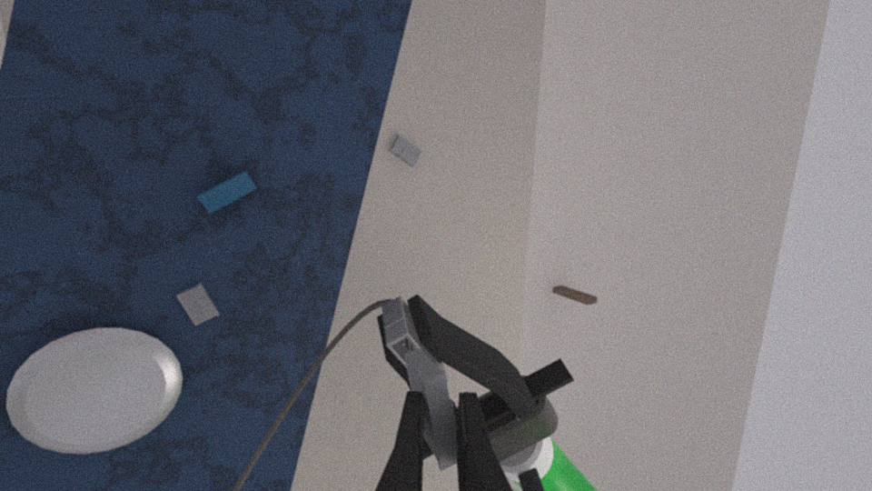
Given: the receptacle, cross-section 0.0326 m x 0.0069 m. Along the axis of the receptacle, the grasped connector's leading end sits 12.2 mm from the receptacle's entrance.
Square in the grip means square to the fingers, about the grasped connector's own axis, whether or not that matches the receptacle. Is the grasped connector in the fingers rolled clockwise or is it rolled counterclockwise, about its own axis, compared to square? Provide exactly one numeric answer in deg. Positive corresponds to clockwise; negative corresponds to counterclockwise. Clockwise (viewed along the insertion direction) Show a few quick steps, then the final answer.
Across its leading end, its midline runs from [411, 393] to [428, 386]
Square in the fingers, that would run from [411, 391] to [428, 387]
So it's rolled about 12° counterclockwise
Answer: -12
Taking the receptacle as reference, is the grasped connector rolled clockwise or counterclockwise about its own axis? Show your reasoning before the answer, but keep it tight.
Across its leading end, its midline runs from [411, 393] to [428, 386]
Matched to the receptacle, that would run from [413, 395] to [427, 383]
So it's rolled about 23° clockwise
Answer: Clockwise
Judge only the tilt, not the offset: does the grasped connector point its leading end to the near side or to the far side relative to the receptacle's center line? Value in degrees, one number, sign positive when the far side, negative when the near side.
16
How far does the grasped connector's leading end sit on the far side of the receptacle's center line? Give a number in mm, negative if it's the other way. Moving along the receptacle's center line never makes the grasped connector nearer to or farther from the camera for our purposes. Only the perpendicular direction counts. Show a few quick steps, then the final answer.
Leading end at [420, 389], receptacle at [419, 365]
Gap along the axis ≈ 12.2 mm
Pushed straight in, it lands at [415, 364]
Its miss has a component of 2.5 px to the near side
Scale that way ≈ 1.76 px/mm
Offset = 2.5 / 1.76 = 1.4 mm
Answer: -1.4
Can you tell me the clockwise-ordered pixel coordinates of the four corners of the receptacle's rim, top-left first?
[390, 346], [406, 337], [445, 383], [431, 391]
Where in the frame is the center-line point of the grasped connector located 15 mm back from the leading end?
[436, 413]
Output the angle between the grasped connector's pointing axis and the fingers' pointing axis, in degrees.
24
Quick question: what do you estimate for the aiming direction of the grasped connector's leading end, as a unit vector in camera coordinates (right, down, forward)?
[-0.39, -0.17, 0.90]
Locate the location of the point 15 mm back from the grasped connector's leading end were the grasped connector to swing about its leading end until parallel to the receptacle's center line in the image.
[427, 426]
